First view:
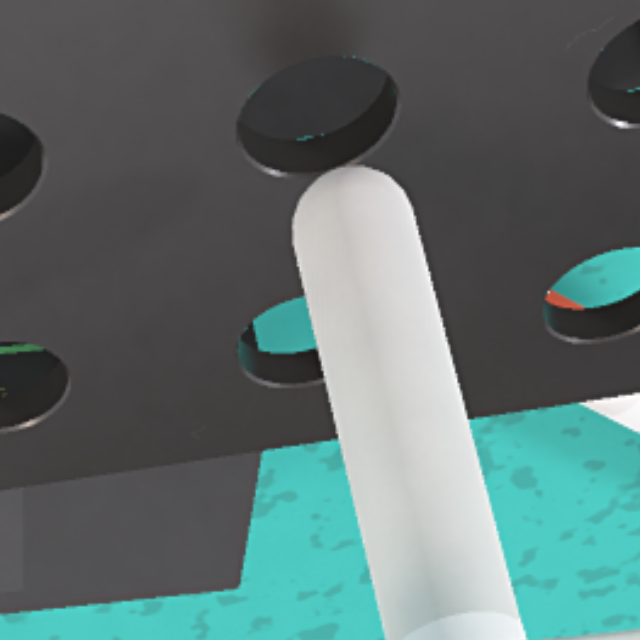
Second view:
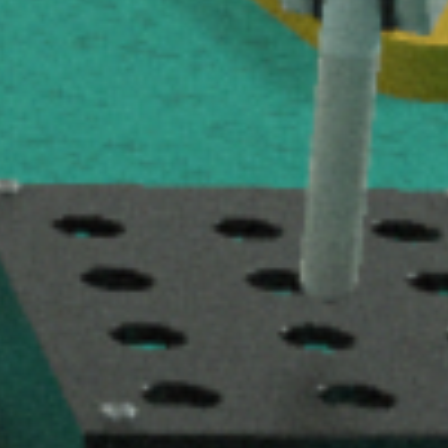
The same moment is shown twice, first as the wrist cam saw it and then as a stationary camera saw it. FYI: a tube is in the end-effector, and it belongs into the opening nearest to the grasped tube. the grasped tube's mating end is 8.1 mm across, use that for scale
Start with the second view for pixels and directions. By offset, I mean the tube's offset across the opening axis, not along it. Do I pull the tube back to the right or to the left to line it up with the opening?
left

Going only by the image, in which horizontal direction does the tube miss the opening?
Rightward
